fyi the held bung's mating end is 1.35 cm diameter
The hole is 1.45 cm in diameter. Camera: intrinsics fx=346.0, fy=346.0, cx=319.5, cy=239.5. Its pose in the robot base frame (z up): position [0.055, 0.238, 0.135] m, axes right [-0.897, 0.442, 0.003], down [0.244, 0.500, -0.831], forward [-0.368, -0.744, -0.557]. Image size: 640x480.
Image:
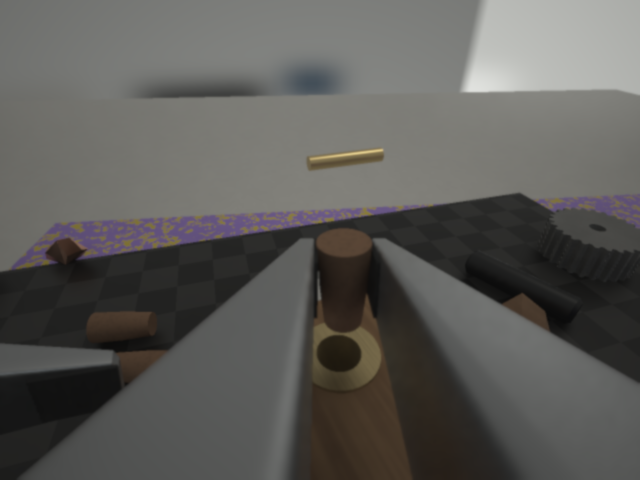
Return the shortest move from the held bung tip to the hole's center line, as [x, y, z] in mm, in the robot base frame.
[0.9, 0.3, 0.0]
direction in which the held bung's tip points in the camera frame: [0.02, 0.86, 0.51]

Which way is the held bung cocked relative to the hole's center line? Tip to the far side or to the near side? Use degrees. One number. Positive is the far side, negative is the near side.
-3

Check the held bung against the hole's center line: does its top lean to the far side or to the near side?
far side

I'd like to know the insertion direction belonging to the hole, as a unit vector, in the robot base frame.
[0.00, 0.00, -1.00]
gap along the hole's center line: 14.4 mm

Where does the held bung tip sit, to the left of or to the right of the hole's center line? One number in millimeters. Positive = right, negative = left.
0.6

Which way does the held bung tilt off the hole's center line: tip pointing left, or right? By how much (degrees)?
2° right

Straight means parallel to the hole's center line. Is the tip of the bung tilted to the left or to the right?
The tip is tilted to the right.
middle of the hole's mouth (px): (338, 352)
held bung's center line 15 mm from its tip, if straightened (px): (345, 280)
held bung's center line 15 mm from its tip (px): (343, 278)
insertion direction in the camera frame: [0.00, 0.83, 0.56]
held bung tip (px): (342, 319)

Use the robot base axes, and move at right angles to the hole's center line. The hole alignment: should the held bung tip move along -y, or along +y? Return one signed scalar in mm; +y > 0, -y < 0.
0.3
